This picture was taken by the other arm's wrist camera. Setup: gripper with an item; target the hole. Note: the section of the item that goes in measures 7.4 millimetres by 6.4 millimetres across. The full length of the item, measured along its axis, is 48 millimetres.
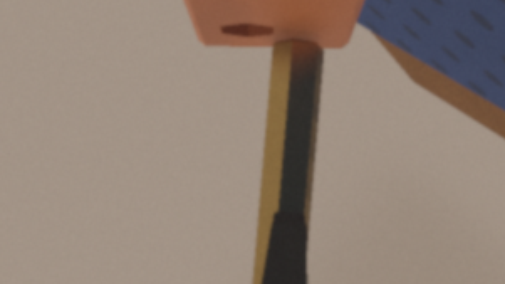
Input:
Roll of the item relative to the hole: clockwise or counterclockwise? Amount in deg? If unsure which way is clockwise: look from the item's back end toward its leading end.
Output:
Counterclockwise, 15°
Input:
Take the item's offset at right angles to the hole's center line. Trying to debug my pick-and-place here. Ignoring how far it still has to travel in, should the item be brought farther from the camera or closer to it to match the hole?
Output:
Closer
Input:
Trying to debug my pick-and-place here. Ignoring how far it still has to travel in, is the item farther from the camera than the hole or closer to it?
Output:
Farther
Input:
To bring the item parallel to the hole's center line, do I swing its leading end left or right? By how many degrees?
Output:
Left, 3°
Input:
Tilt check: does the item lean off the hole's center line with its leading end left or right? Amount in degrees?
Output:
Right, 3°
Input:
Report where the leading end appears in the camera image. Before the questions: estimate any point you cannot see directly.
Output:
[299, 44]
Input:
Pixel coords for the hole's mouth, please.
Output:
[247, 30]
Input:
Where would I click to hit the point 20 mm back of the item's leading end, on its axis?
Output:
[286, 189]
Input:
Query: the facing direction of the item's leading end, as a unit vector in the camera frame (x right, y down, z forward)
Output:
[0.08, -1.00, 0.00]
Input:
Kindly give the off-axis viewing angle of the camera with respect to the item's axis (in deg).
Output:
77°
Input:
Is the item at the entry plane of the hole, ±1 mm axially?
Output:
Yes
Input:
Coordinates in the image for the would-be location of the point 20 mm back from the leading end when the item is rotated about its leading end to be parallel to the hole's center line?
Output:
[295, 190]
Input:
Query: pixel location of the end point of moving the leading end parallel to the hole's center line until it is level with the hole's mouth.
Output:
[299, 38]
